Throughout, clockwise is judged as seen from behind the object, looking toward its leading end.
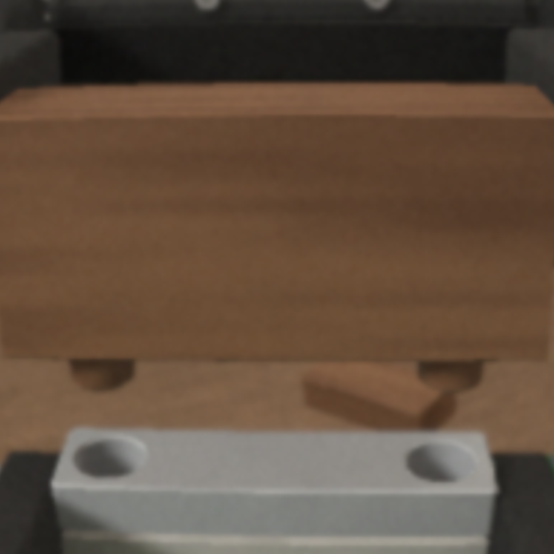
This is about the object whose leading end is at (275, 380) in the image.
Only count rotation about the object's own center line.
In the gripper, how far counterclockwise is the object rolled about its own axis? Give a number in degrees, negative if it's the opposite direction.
0
